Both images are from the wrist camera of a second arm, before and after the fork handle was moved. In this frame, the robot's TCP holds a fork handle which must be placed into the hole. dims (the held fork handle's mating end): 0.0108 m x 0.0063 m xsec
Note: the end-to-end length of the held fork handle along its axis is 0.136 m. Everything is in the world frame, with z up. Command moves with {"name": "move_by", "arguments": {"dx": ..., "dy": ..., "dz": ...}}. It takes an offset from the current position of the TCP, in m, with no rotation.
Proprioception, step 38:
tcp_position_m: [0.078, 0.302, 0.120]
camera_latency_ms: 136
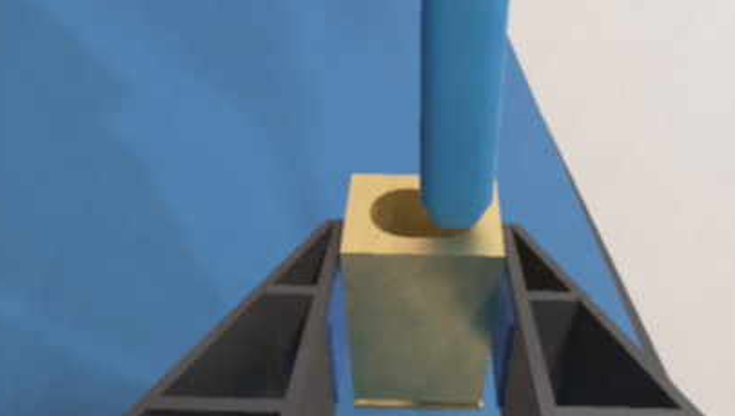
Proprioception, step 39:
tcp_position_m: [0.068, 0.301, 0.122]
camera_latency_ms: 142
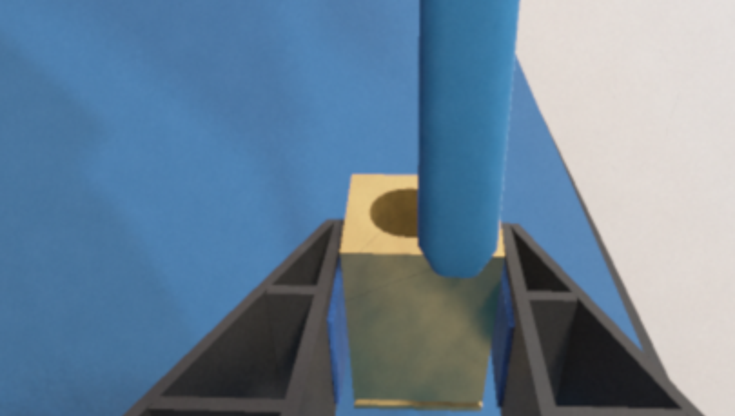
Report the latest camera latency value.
142 ms
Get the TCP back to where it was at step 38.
{"name": "move_by", "arguments": {"dx": 0.010, "dy": 0.001, "dz": -0.002}}
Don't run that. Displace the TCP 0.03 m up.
{"name": "move_by", "arguments": {"dx": 0.000, "dy": 0.000, "dz": 0.030}}
